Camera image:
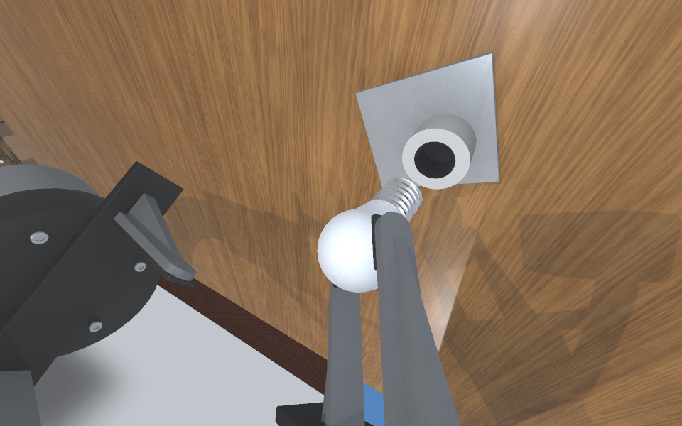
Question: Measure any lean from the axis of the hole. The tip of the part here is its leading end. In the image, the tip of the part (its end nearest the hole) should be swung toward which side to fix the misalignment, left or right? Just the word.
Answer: left
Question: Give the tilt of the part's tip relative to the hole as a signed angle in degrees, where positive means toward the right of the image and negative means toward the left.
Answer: +6°
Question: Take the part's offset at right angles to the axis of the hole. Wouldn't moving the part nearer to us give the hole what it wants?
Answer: Yes
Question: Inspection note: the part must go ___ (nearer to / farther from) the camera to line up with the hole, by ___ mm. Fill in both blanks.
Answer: Nearer to, 8.8 mm
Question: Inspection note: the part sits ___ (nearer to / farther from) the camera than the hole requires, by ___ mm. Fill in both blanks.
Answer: Farther from, 8.8 mm
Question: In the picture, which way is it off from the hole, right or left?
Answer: left
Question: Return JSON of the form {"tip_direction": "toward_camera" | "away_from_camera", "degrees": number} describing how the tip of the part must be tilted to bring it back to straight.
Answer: {"tip_direction": "away_from_camera", "degrees": 7}
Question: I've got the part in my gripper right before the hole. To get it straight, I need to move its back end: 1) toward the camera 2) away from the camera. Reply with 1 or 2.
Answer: 1
